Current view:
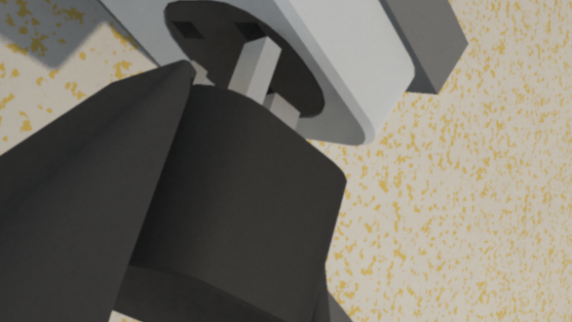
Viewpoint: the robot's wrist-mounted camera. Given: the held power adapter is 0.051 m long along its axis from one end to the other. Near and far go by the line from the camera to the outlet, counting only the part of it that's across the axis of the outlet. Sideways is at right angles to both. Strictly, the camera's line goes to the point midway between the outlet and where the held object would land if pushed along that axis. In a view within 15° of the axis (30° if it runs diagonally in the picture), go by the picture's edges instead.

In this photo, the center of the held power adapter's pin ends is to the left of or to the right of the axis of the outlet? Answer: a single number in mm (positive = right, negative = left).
5.1

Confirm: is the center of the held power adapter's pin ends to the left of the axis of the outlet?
no

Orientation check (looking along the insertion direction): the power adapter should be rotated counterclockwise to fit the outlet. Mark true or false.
False

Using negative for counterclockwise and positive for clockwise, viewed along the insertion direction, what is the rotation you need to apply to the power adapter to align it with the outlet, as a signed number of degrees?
+6°

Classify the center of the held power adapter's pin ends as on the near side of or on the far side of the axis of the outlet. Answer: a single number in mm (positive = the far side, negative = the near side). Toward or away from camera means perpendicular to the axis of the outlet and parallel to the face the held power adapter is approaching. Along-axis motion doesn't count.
-8.4

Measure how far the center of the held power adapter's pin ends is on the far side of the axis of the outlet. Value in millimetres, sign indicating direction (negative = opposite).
-8.4
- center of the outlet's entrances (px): (244, 62)
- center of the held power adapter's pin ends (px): (258, 83)
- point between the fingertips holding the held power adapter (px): (230, 170)
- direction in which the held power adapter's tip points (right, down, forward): [0.17, -0.88, 0.45]
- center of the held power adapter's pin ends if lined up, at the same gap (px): (229, 80)
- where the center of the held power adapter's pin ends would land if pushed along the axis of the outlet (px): (273, 64)
